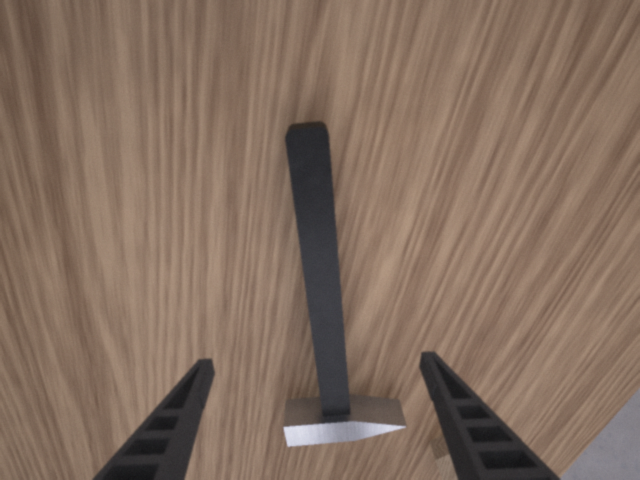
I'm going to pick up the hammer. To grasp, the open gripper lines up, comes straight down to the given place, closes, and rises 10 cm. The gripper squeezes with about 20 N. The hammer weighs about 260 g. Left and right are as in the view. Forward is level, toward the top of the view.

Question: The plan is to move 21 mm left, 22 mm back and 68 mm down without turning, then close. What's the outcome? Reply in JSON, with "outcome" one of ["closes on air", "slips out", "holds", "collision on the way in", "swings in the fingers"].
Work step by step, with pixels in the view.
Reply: Open fingertips: [211, 299] and [344, 295]
Their height above the table: 7 mm
Way in: clear.
The fingers overlap it by 9 mm from their tips.
Width at the pads: 22 mm
Once gripped, the pads press on it about 15° from head-on.
Weight: about 260 g
Center of mass: [332, 405], 90 mm horizontally from the middle of where it's gripped
That's more twist than the pads can resist.
Answer: {"outcome": "swings in the fingers"}

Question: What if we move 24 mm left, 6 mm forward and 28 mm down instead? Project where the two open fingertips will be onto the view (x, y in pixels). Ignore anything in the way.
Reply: [172, 306] and [349, 301]

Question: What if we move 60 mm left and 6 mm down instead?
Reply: [57, 356] and [258, 349]

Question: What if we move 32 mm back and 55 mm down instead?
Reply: [246, 329] and [383, 324]

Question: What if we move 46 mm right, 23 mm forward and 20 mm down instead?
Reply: [336, 281] and [528, 276]
